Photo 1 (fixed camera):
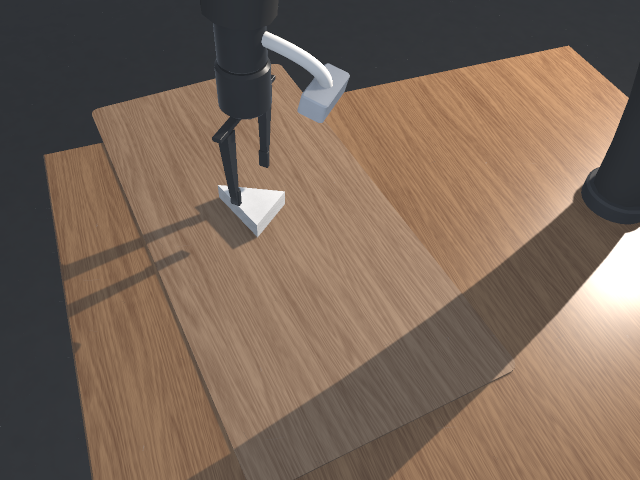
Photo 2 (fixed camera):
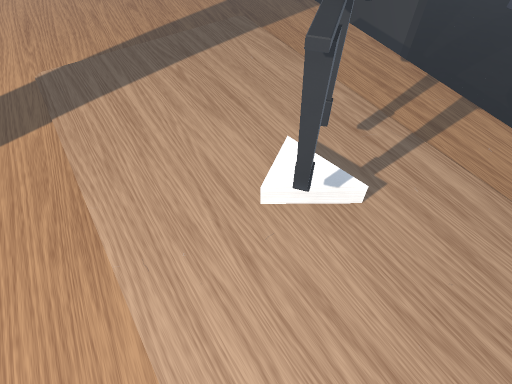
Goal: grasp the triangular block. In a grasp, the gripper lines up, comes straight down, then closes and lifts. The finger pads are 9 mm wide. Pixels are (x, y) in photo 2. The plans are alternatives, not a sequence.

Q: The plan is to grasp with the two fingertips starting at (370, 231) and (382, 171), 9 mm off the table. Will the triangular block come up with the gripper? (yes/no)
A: no

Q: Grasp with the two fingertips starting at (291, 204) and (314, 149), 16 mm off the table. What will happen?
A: It's held firmly, and lifts cleanly.

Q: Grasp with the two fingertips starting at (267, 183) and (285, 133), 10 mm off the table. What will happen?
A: A finger hits the triangular block on the way in.

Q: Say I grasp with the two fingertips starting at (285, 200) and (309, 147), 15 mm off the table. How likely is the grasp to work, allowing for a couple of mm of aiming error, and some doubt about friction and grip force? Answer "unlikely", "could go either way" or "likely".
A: likely

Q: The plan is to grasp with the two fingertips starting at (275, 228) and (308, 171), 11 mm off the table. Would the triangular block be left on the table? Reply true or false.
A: true
